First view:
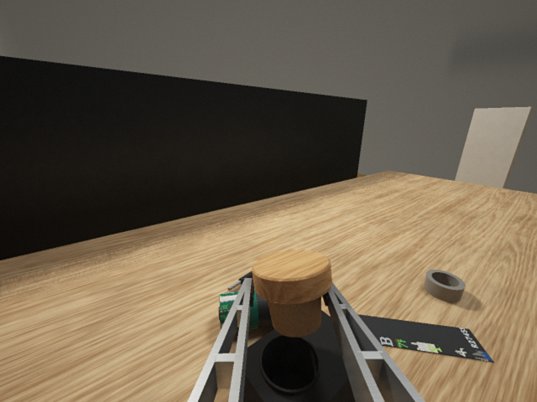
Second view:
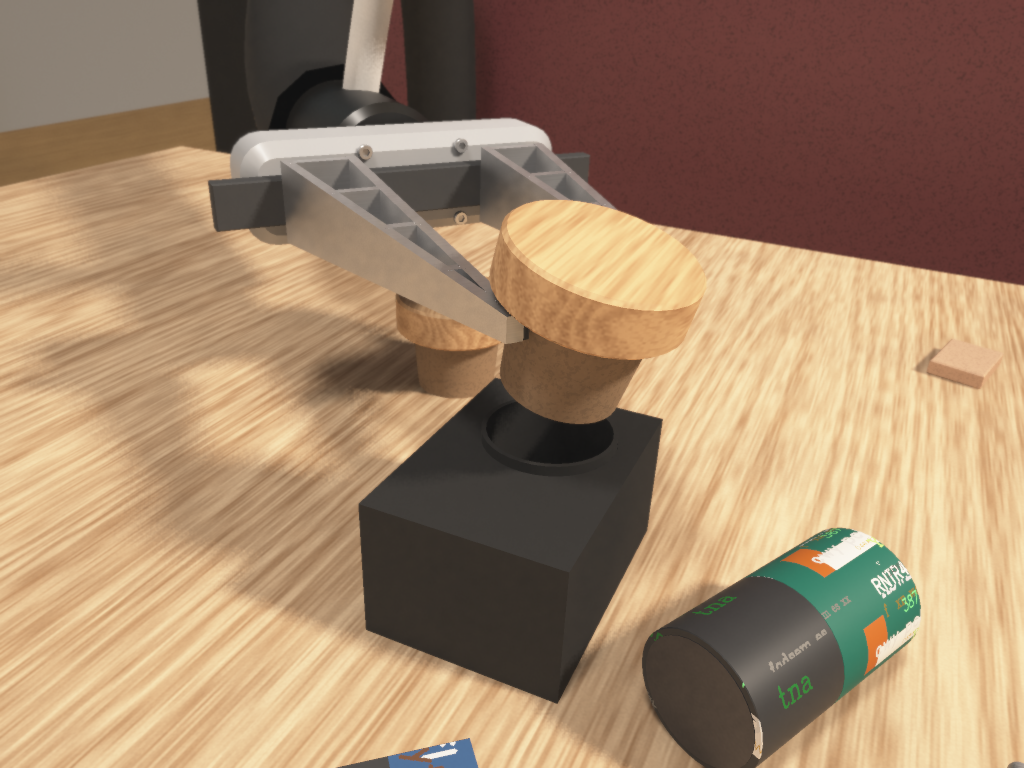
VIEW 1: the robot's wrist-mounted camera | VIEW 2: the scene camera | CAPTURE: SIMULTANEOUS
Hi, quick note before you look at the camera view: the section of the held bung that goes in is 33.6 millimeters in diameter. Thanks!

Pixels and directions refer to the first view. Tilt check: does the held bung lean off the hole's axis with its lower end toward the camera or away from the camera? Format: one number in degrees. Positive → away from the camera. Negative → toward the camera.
-12
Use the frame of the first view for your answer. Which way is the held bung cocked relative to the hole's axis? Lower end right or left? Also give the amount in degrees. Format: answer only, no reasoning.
8 degrees right
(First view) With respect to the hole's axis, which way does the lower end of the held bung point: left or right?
right
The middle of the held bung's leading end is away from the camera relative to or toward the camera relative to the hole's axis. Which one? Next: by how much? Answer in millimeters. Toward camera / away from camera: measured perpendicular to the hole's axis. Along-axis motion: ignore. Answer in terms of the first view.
10.9 mm away
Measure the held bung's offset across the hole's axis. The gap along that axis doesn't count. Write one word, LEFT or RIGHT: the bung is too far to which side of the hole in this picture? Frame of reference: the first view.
RIGHT
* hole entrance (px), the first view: (289, 359)
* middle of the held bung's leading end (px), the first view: (296, 320)
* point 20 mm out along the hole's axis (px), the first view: (291, 334)
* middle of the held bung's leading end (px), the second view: (559, 383)
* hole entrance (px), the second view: (549, 428)
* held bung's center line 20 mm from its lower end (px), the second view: (582, 316)
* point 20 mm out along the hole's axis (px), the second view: (554, 362)
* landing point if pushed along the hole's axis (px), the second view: (554, 451)
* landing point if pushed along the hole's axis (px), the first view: (295, 343)
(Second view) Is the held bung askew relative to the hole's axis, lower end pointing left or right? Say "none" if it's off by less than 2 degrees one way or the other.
left
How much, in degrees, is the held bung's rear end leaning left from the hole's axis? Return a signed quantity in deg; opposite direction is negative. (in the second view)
-12
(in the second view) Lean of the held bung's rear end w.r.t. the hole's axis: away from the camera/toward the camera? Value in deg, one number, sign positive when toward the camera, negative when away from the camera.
7
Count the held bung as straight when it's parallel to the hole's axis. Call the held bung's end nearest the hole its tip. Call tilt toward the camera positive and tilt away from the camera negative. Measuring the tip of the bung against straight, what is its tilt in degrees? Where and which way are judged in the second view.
-7°
